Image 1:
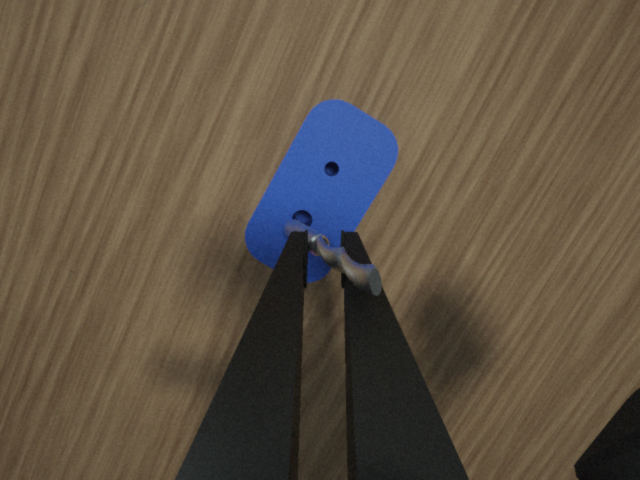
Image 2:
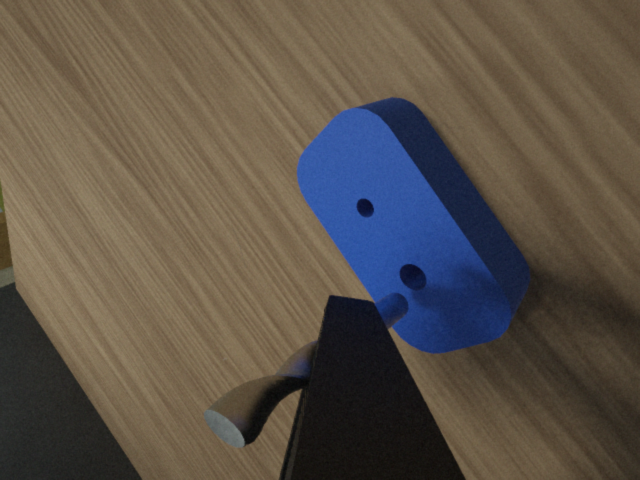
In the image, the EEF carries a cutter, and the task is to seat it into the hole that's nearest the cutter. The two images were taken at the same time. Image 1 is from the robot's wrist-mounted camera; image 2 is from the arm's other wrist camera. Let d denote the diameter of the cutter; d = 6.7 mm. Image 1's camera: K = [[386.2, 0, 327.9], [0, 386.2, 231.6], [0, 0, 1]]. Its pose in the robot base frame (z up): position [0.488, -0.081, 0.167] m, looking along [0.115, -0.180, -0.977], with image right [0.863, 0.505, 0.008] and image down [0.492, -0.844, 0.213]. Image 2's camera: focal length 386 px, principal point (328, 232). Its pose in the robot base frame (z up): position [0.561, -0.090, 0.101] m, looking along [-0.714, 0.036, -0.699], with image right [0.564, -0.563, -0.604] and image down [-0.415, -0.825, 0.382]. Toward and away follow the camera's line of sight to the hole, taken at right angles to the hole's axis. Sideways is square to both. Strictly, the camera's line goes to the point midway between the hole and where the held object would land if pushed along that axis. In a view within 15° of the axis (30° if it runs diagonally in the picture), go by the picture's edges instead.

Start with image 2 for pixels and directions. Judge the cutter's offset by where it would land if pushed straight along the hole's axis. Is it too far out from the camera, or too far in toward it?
Too far out from the camera, 2.7 mm.
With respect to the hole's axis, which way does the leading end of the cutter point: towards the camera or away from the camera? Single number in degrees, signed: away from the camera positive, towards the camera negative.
21
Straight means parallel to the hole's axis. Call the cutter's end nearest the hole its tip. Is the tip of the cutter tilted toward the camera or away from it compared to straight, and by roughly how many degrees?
Away from the camera, 21°
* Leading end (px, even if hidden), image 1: (292, 227)
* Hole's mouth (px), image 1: (302, 220)
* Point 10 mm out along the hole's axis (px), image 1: (300, 225)
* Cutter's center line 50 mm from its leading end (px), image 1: (351, 266)
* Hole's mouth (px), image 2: (412, 277)
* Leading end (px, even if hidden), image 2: (396, 304)
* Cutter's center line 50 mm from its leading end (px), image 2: (283, 385)
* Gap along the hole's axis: 9.2 mm
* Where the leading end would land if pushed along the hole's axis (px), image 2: (412, 287)
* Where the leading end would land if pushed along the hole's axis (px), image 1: (294, 223)
